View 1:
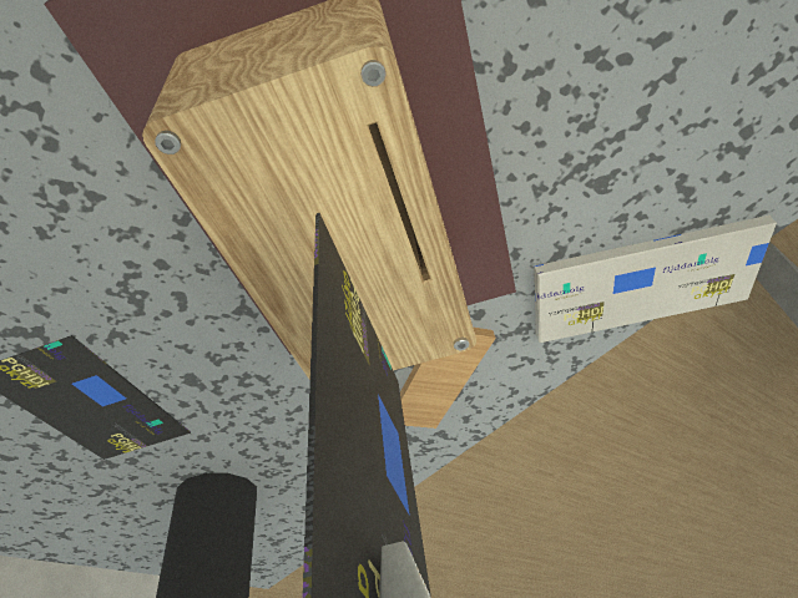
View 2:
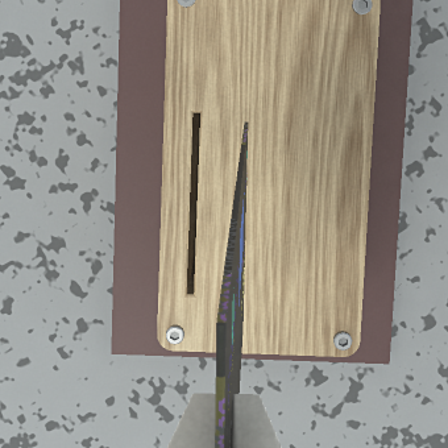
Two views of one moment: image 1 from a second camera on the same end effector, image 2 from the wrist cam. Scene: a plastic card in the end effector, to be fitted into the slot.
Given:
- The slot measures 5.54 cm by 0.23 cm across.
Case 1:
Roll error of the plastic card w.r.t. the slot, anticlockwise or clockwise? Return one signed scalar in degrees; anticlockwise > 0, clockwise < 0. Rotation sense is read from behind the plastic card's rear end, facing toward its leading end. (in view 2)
+1
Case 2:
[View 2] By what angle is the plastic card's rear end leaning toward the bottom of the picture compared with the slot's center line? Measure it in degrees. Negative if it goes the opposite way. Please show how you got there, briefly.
Leading end at [243, 228]
50 mm back along its center line: [234, 348]
If it were straight, that would be at [249, 304]
The difference has a component of 46.1 px toward the bottom of the picture
At about 5.95 px/mm, that's 46.1 / 5.95 = 7.7 mm
Its rear end leans asin(7.7 / 50) = 9° that way, so its leading end points toward the top of the picture
Answer: +9
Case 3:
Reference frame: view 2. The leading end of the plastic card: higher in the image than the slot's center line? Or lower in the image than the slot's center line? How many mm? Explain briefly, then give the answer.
Leading end at [243, 228], slot at [193, 205]
Gap along the axis ≈ 29.9 mm
Pushed straight in, it lands at [241, 203]
Its miss has a component of 1.6 px toward the top of the picture
Scale that way ≈ 3.3 px/mm
Offset = 1.6 / 3.3 = 0.5 mm
Answer: higher, 0.5 mm
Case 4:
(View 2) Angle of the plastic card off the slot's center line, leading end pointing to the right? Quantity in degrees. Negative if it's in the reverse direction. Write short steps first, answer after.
Leading end at [243, 228]
50 mm back along its center line: [234, 348]
If it were straight, that would be at [249, 304]
The difference has a component of 15.6 px to the left
At about 6.14 px/mm, that's 15.6 / 6.14 = 2.5 mm
Its rear end leans asin(2.5 / 50) = 3° that way, so its leading end points to the right
Answer: +3
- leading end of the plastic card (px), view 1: [361, 306]
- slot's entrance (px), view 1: [403, 213]
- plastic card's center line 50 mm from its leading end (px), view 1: [377, 479]
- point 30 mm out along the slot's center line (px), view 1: [417, 287]
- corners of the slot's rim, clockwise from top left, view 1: [368, 127], [377, 124], [430, 280], [423, 282]
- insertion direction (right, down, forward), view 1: [-0.11, -0.70, 0.71]
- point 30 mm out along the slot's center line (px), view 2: [185, 230]
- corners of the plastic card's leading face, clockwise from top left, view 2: [244, 127], [248, 127], [243, 320], [239, 320]
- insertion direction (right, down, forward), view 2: [-0.01, -0.08, 1.00]
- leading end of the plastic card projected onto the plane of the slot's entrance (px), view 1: [355, 231]
